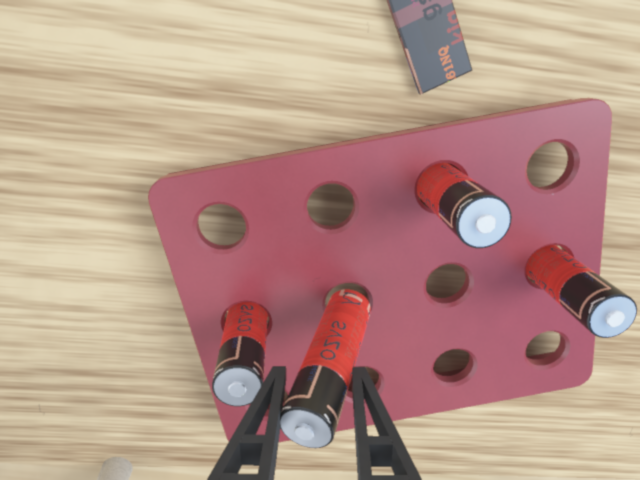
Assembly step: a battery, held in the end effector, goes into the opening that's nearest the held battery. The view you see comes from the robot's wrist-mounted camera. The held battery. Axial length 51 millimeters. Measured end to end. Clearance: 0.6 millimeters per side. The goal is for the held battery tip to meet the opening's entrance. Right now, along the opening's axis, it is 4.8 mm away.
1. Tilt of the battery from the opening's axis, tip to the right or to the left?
right
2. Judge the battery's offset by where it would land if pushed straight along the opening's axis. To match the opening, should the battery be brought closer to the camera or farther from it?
Farther
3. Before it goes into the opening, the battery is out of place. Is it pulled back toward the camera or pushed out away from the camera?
Pulled back
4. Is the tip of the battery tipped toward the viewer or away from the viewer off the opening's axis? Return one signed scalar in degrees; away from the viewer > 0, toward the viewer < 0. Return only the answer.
-3
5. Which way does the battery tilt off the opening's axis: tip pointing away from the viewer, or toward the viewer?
toward
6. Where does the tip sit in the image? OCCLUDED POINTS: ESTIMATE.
(349, 306)
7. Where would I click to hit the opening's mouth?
(347, 304)
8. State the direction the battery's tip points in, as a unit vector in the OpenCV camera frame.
[0.27, -0.48, 0.84]
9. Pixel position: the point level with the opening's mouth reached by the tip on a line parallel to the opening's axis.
(348, 299)
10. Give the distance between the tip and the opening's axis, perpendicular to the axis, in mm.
2
